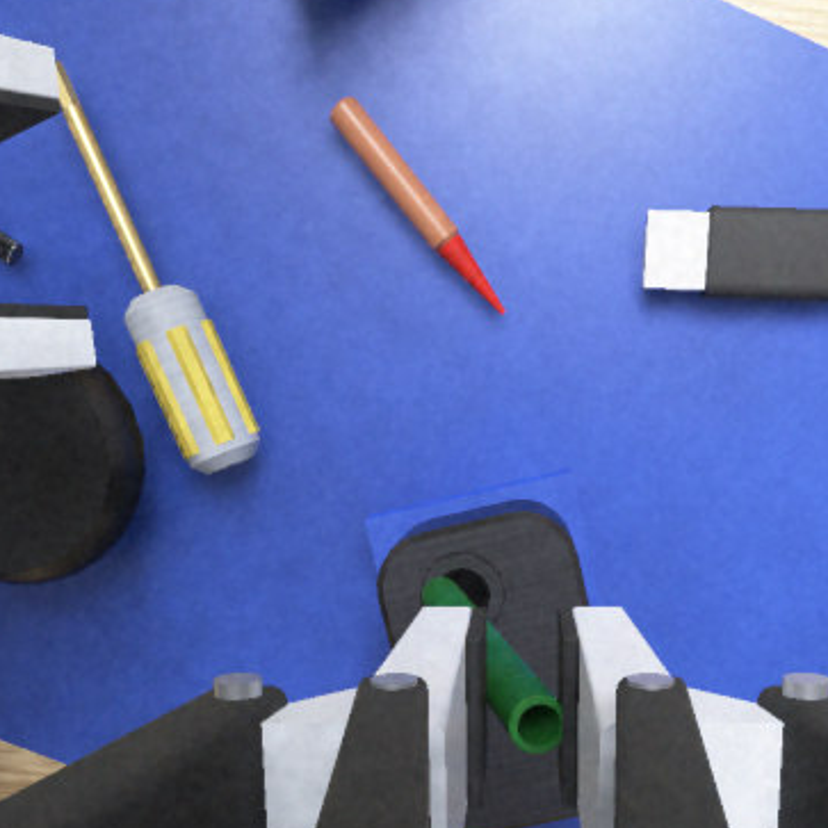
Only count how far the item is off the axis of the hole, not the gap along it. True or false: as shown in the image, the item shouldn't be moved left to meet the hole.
True
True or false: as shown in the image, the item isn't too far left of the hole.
False
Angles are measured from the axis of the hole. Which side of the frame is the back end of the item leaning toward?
Right
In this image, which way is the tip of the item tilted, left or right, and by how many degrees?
Left, 12 degrees
